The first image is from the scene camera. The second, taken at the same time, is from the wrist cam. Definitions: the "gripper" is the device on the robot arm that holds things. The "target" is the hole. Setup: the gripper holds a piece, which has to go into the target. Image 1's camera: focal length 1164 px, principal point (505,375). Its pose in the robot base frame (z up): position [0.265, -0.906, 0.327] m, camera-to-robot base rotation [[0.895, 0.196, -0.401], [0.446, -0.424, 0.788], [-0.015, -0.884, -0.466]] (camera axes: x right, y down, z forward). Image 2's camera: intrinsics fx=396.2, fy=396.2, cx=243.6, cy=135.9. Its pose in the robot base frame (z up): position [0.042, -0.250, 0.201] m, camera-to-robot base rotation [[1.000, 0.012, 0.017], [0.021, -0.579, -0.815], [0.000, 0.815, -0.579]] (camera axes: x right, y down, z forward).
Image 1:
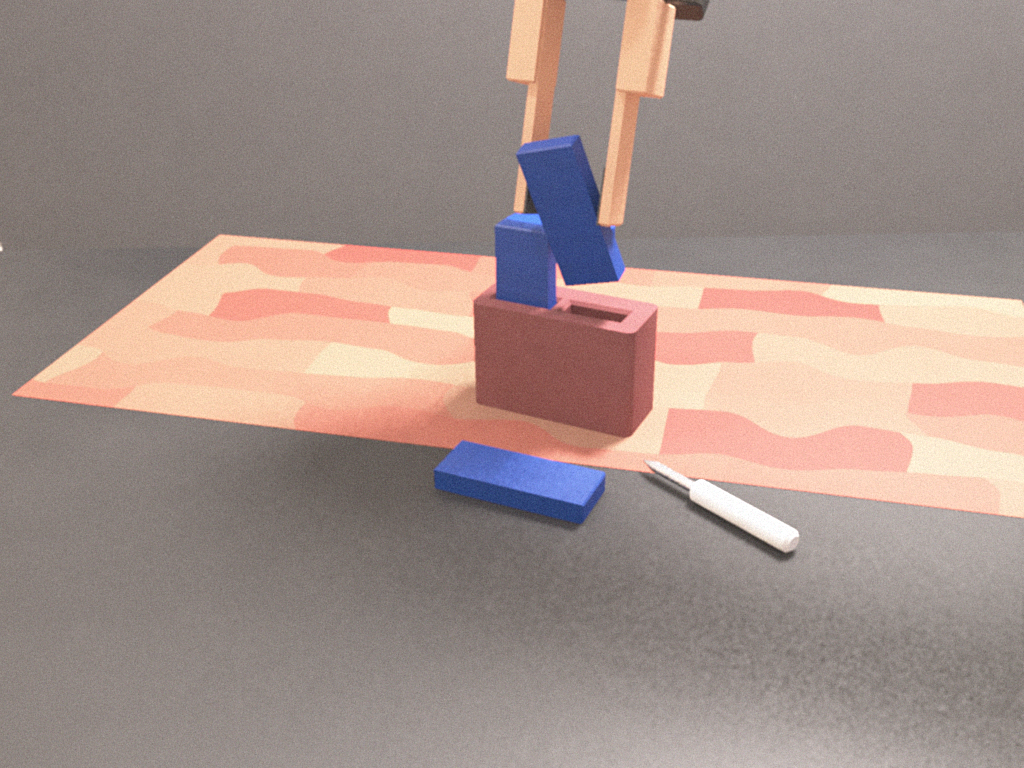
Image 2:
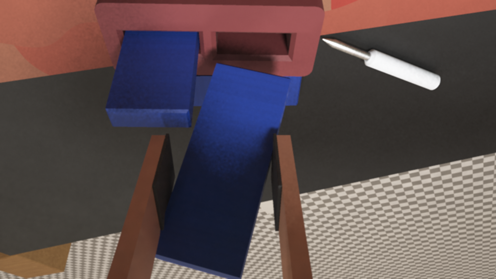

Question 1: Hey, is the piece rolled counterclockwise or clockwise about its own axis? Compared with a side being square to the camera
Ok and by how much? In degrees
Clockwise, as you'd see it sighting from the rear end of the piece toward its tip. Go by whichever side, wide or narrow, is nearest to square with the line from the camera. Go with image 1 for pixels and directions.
Clockwise, 30 degrees
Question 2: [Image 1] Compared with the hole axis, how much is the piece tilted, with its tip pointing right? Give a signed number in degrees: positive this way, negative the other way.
+19
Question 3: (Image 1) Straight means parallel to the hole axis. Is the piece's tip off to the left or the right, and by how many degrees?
The right, 19°
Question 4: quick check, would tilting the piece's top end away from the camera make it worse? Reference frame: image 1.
no
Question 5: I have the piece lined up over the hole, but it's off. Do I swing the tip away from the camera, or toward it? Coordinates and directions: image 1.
Toward the camera.
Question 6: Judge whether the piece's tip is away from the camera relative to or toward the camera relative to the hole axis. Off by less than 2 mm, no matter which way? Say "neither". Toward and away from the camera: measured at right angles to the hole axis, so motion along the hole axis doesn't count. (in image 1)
neither
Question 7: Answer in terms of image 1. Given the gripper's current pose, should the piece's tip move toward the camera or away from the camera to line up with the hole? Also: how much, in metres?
Toward, 0.0001 m
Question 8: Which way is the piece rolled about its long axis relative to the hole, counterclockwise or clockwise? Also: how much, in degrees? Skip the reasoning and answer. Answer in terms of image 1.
Counterclockwise, 1 degree
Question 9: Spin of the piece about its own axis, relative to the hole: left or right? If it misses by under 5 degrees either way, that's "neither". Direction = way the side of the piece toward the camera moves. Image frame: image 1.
neither
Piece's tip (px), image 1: (595,279)
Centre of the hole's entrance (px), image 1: (594,310)
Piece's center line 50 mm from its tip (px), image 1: (566,198)
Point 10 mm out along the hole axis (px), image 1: (595,293)
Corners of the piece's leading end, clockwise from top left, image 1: (574,276), (624,272), (618,281), (568,286)
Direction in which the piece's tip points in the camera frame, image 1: [0.34, 0.79, 0.51]
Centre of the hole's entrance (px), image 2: (253,47)
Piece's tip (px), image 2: (253,76)
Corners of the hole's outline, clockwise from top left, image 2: (215,35), (291,36), (288,58), (216,57)
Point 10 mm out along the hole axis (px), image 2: (253,62)
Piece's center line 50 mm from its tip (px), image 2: (221,185)
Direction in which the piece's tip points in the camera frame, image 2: [0.26, -0.89, 0.37]
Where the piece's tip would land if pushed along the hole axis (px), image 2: (253,46)
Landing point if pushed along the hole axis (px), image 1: (595,310)
